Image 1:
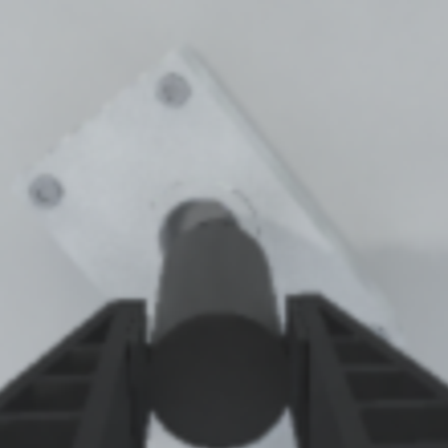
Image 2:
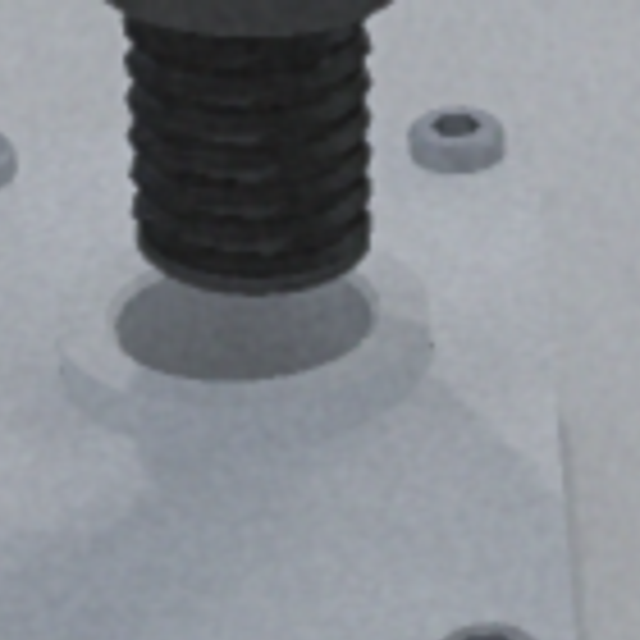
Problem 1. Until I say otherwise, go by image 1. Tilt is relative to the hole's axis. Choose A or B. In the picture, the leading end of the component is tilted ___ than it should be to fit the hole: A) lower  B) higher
A
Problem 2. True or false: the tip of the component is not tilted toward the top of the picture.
True
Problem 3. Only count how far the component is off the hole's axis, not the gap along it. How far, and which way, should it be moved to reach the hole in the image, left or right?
3.1 mm left
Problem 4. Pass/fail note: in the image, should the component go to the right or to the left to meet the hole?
To the left
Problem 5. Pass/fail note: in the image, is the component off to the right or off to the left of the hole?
Off to the right
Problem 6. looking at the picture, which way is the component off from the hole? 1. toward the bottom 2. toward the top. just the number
1
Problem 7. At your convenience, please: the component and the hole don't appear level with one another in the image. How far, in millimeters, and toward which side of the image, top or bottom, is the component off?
Toward the bottom, 1.8 mm
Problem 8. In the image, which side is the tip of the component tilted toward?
Left
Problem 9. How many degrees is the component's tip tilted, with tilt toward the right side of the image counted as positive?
-2°
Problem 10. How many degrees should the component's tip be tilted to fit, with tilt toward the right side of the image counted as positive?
2°
